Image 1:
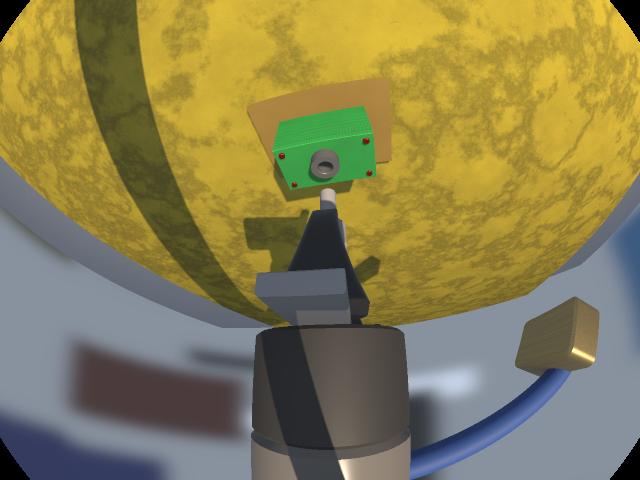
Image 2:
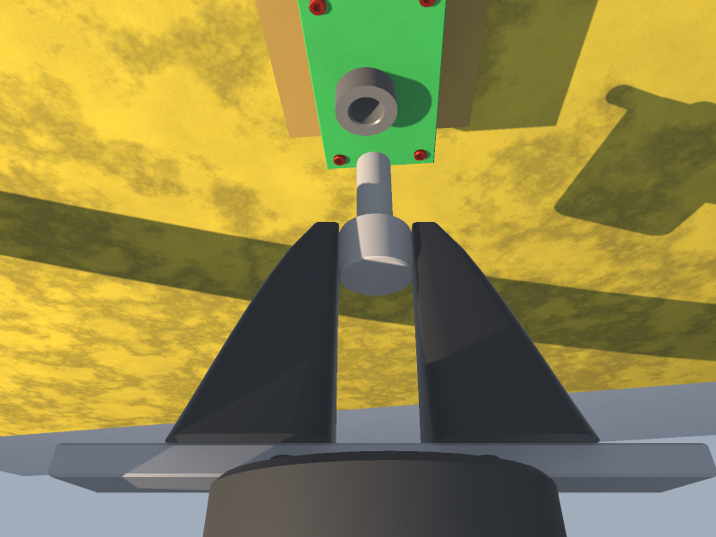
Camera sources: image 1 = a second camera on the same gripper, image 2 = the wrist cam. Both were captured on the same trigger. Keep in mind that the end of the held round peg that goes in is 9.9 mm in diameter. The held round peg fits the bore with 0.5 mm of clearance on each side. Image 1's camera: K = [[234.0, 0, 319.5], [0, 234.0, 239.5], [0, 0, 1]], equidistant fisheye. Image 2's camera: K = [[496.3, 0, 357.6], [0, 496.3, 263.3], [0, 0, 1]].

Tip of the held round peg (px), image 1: (327, 193)
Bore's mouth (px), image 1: (325, 168)
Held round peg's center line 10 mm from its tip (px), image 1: (328, 205)
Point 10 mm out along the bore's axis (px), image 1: (325, 177)
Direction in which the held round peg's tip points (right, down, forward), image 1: [0.00, -0.84, 0.54]
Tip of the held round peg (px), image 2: (373, 163)
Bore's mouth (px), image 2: (366, 112)
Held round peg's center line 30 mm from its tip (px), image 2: (375, 248)
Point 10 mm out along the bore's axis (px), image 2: (366, 133)
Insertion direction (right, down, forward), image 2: [-0.01, -0.84, 0.54]
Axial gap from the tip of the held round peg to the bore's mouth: 24 mm
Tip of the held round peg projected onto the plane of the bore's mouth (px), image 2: (371, 110)
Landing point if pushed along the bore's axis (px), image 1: (326, 169)

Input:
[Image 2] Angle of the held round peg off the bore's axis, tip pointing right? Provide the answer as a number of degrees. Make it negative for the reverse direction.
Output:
1

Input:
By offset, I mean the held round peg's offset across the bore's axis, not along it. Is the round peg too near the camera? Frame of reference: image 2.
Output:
Yes

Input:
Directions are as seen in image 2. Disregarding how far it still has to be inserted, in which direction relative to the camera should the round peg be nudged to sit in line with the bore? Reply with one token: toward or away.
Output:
away

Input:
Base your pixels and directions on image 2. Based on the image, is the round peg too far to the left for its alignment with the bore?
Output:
No

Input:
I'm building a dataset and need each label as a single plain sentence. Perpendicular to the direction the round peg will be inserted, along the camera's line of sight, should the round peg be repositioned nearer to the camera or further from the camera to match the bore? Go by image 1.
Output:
It should be repositioned nearer to the camera.
